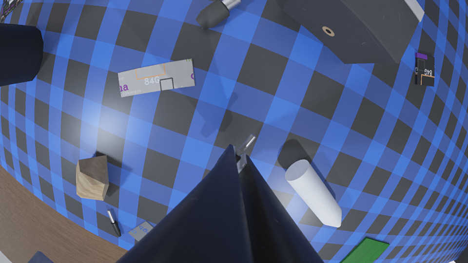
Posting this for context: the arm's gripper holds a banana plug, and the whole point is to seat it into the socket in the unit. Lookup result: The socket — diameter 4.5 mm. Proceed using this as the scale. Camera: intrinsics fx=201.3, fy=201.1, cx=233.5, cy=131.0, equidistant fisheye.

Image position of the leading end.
[254, 134]
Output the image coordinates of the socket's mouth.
[328, 31]
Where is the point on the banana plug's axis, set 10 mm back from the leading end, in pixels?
[244, 146]
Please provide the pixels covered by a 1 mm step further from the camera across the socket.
0.6
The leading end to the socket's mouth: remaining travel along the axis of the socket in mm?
87 mm
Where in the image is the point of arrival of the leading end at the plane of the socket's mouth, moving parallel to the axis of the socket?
[329, 33]
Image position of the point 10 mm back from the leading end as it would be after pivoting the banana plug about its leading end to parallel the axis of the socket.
[245, 146]
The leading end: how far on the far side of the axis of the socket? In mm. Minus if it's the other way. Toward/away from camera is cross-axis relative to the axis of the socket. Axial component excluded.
2
